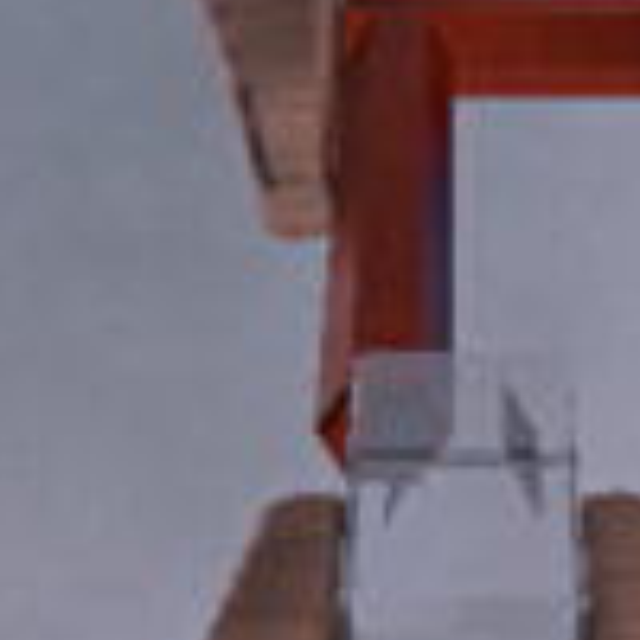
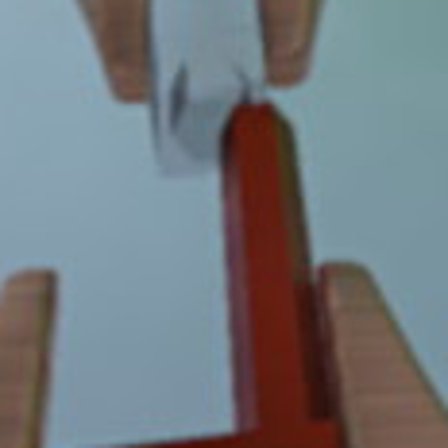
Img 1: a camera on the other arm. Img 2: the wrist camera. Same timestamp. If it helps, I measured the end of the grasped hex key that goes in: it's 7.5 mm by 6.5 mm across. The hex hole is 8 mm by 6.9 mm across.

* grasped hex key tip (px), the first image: [383, 437]
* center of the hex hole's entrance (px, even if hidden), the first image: [463, 432]
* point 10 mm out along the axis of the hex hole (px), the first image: [462, 339]
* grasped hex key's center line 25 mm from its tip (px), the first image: [392, 216]
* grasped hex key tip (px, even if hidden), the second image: [255, 129]
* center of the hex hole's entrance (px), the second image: [211, 130]
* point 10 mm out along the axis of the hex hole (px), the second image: [214, 185]
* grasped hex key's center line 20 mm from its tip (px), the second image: [266, 244]
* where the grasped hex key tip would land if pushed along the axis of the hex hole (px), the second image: [255, 129]
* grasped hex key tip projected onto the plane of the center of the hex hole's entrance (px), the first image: [383, 439]
